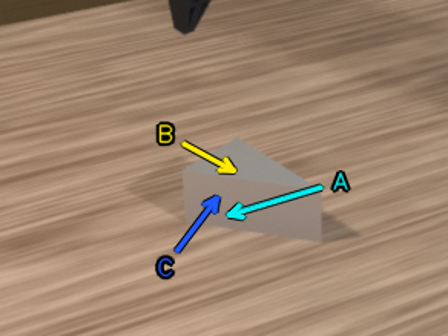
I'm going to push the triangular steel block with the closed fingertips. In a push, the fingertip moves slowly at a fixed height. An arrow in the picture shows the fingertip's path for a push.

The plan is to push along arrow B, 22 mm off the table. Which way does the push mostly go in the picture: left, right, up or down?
right

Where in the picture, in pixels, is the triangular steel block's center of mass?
[246, 191]

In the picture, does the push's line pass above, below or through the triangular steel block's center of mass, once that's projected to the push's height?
Through it

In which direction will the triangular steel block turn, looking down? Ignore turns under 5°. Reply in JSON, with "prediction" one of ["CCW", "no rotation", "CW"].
{"prediction": "no rotation"}
